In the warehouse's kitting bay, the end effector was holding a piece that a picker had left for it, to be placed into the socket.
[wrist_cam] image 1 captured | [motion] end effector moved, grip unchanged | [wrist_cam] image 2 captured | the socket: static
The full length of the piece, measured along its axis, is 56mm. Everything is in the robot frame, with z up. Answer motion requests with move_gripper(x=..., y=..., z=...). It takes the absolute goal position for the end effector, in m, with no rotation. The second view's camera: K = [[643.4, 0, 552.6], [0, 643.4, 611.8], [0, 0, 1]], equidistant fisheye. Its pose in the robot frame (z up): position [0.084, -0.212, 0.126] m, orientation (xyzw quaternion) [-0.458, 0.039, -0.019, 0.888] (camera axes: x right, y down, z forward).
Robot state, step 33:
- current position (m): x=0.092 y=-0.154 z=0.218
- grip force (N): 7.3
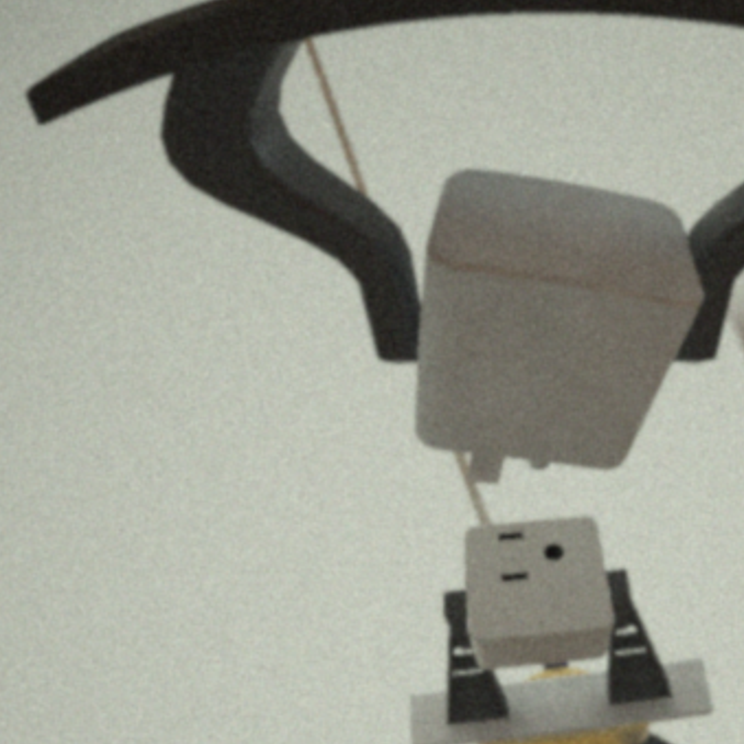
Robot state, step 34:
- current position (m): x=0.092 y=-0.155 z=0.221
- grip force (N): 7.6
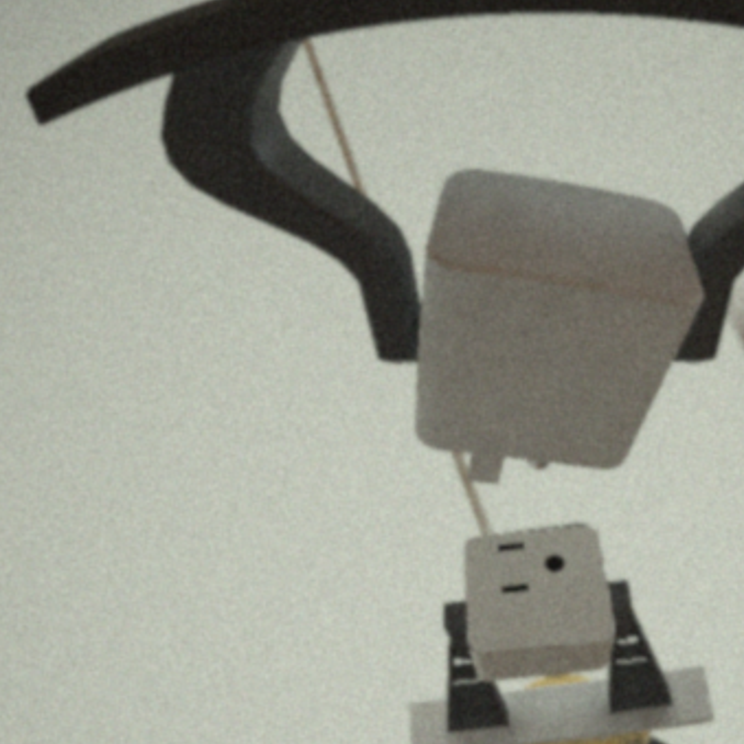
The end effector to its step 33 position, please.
move_gripper(x=0.092, y=-0.154, z=0.218)
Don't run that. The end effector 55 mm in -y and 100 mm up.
move_gripper(x=0.092, y=-0.210, z=0.321)
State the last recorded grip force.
7.6 N
